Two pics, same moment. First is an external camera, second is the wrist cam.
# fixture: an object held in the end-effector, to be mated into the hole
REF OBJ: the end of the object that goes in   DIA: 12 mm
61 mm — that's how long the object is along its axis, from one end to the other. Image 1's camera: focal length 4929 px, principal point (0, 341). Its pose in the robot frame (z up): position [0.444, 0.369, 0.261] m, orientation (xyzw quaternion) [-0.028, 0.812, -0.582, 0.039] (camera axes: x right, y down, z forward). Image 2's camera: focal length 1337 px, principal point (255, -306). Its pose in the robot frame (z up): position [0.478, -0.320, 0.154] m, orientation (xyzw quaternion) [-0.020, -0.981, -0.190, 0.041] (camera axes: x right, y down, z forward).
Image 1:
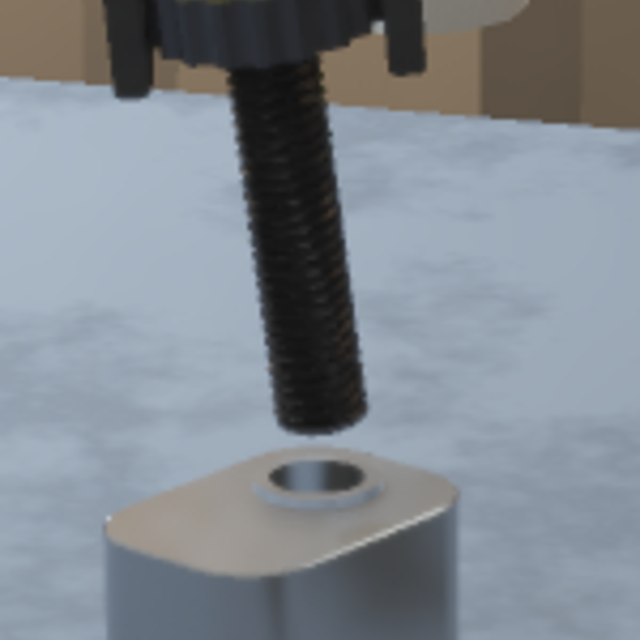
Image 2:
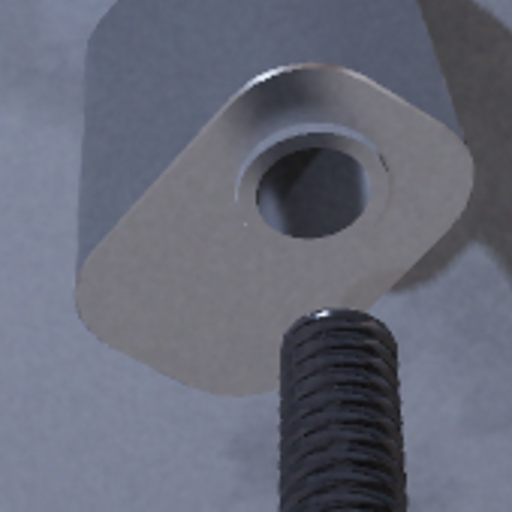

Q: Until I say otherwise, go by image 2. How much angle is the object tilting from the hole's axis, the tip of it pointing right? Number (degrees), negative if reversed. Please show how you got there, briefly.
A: Tip at (338, 344)
10 mm back along its center line: (341, 438)
If it were straight, that would be at (353, 431)
The difference has a component of 13.3 px left
At about 10.63 px/mm, that's 13.3 / 10.63 = 1.3 mm
Its back end leans asin(1.3 / 10) = 7° that way, so its tip points right
So: 7
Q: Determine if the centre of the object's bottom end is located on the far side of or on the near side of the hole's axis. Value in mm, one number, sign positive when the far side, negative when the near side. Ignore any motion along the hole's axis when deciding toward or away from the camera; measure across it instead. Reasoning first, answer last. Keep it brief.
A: Image 2: tip at (338, 344), hole at (313, 193)
Image 1: tip at (322, 417), hole at (317, 476)
Let g be the gap along the axis, d the offset away from image 2's camera, and s the offset to the right in image 2
s ≈ -0.2 mm
In image 2 it looks 14.4 mm out along the axis: 0.68 g + 0.73 d = 14.4
In image 1 it looks 7.4 mm out along the axis: 0.94 g - 0.35 d + 0.03 s = 7.4
Solving: g = 11.3 mm, d = 9.2 mm
So: 9.2
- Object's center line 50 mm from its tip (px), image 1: (269, 42)
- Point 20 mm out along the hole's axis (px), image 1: (316, 327)
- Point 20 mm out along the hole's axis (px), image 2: (341, 349)
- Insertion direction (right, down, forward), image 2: [-0.09, -0.37, 0.92]
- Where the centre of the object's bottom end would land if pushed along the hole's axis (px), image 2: (323, 259)
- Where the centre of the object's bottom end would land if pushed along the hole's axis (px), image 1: (323, 502)
